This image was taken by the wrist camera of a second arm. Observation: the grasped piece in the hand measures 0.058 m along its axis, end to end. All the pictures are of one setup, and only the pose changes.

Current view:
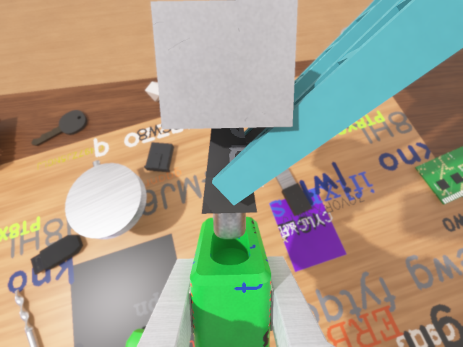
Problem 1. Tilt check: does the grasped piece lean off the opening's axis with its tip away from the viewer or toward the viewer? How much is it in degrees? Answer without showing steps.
0 degrees
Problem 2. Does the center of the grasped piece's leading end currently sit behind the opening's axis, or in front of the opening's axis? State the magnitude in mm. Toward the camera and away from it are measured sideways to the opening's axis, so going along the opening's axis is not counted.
0.0 mm
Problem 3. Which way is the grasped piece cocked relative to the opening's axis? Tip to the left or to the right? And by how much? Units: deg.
0 degrees
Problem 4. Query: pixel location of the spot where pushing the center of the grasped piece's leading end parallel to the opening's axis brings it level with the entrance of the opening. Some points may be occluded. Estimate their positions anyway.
(230, 243)

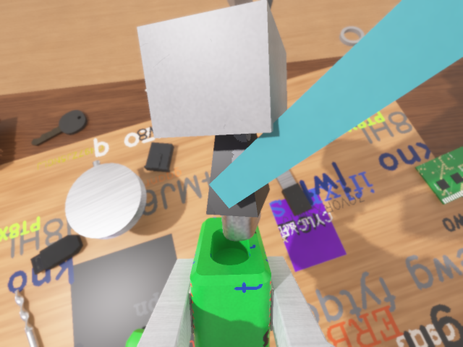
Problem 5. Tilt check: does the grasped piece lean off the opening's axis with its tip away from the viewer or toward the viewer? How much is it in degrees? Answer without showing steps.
0 degrees
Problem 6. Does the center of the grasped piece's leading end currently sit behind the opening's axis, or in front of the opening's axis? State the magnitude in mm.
Behind, 0.8 mm
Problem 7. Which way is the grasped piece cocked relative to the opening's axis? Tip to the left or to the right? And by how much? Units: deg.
Right, 3 degrees
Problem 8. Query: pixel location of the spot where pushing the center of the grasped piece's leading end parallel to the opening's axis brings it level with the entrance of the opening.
(243, 242)

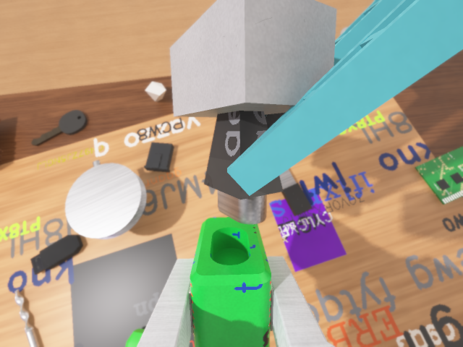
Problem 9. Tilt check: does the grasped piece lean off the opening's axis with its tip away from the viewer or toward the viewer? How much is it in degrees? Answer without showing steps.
Toward, 4 degrees
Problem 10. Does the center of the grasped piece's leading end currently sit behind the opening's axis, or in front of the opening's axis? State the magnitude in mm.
Behind, 1.0 mm
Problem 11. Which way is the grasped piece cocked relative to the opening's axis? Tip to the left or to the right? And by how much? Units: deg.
0 degrees
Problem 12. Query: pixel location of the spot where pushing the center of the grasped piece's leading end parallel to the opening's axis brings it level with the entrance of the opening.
(241, 241)

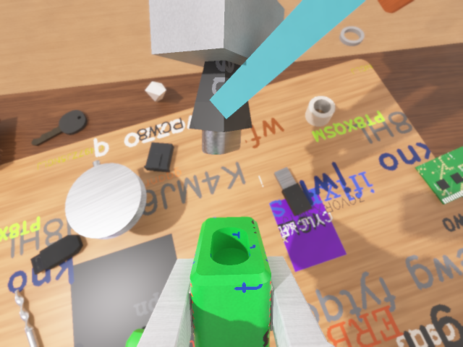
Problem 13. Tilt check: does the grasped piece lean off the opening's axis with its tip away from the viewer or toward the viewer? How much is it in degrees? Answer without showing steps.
Away, 2 degrees
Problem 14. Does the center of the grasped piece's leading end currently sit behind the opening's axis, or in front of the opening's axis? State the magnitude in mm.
Behind, 25.6 mm
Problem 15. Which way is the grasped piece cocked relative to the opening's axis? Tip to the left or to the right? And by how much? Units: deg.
Left, 3 degrees
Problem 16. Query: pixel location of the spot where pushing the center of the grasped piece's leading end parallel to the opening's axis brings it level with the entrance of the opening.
(224, 213)
